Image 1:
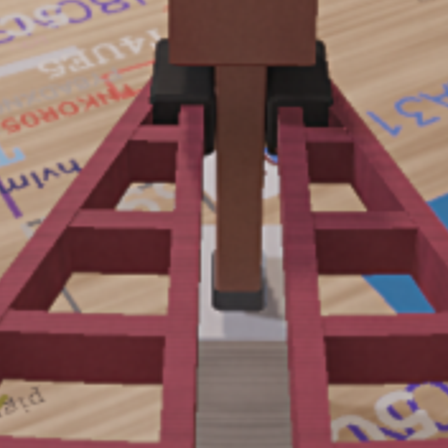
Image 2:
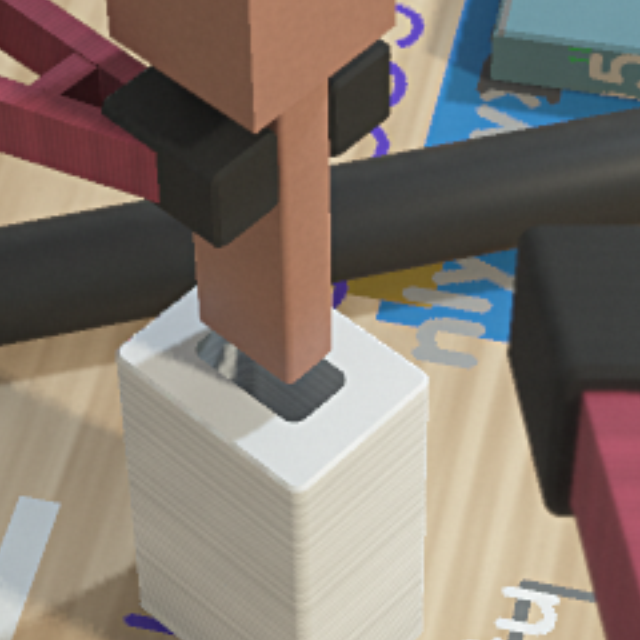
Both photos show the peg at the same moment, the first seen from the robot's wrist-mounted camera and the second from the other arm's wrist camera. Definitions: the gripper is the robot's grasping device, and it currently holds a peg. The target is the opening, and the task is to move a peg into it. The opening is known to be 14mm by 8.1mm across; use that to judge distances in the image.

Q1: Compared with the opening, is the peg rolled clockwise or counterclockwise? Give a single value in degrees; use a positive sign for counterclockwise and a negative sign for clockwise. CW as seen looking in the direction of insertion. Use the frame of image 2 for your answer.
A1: 0.0

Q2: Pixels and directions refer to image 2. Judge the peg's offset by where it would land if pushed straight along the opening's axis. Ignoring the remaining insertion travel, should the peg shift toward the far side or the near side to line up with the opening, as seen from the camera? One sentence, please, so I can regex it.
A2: It should shift toward the near side.
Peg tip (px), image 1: [237, 265]
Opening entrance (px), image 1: [238, 278]
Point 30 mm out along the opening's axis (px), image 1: [241, 112]
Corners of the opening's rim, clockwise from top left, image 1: [211, 246], [265, 246], [267, 311], [210, 311]
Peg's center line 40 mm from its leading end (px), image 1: [241, 29]
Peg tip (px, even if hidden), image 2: [265, 338]
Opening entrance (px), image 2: [270, 364]
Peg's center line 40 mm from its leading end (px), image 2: [252, 34]
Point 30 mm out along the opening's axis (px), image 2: [261, 146]
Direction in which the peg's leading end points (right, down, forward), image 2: [0.07, 0.71, 0.70]
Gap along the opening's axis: 3.1 mm
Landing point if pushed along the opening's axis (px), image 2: [266, 359]
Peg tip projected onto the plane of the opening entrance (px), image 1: [237, 281]
